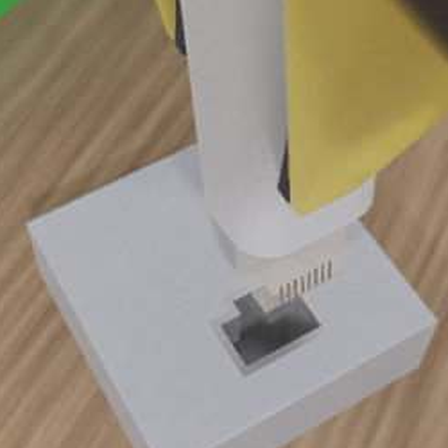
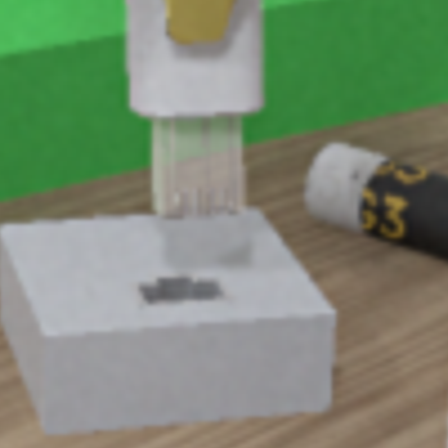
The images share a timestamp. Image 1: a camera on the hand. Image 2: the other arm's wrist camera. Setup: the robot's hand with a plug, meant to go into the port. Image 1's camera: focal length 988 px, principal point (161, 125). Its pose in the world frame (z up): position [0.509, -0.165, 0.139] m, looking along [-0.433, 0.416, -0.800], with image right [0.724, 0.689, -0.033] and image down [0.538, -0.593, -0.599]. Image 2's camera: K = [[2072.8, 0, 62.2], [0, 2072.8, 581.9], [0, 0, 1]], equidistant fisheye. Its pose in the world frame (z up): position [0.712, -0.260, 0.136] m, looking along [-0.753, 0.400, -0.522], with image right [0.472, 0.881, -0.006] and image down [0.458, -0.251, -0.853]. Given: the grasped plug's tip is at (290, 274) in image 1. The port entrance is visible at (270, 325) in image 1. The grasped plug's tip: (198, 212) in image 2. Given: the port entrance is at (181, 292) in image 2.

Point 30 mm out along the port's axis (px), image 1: (285, 207)
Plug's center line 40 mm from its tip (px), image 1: (283, 30)
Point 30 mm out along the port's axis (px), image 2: (185, 95)
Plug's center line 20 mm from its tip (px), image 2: (195, 74)
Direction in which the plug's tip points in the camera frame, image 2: [0.04, 0.92, 0.39]
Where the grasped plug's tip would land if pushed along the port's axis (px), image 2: (196, 290)
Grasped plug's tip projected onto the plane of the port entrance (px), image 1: (284, 317)
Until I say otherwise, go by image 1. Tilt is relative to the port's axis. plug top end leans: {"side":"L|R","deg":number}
{"side":"L","deg":5.9}
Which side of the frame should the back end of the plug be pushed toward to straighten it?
Right
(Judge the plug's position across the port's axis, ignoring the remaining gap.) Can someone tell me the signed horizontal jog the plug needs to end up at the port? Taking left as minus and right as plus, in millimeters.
-2 mm
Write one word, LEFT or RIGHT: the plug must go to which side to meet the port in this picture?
LEFT
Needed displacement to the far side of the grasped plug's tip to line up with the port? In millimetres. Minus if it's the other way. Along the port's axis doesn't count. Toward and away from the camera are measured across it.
-1
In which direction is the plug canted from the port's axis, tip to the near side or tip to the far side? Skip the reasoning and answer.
Near side
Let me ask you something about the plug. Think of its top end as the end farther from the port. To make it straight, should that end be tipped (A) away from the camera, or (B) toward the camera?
B
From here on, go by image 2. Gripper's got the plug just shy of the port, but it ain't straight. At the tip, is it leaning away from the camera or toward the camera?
Toward
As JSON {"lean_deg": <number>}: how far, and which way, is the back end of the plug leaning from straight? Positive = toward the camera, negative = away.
{"lean_deg": -8.7}
